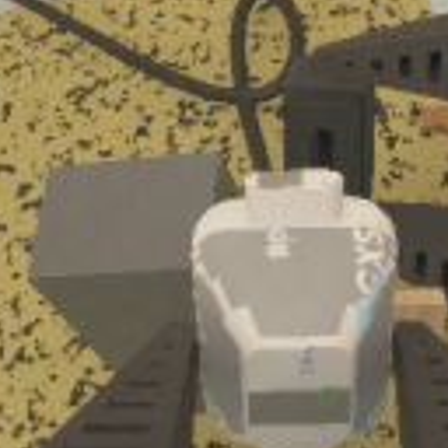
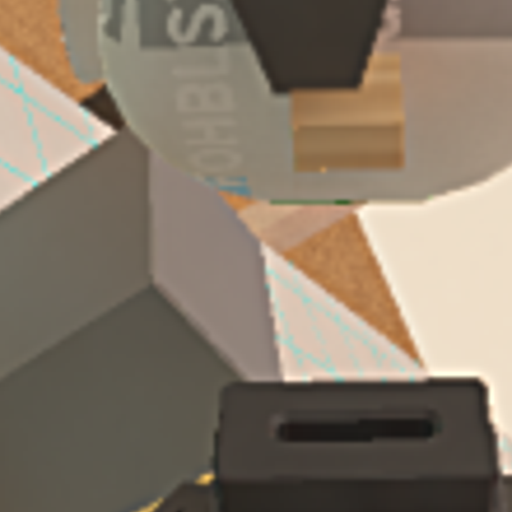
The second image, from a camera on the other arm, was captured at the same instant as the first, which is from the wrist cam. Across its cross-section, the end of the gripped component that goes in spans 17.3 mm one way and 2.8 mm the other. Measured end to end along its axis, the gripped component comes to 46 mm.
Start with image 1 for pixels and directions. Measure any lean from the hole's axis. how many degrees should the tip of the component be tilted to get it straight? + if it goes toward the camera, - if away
+2°
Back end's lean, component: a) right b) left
a
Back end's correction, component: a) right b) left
b
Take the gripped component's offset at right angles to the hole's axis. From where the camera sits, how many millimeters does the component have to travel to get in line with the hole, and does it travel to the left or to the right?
3.0 mm, to the right
